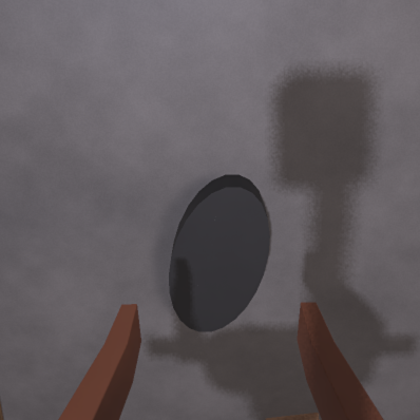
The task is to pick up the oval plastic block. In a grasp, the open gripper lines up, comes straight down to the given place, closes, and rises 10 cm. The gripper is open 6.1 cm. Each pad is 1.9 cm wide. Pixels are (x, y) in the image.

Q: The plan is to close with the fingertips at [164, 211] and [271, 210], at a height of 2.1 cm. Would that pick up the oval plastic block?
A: No
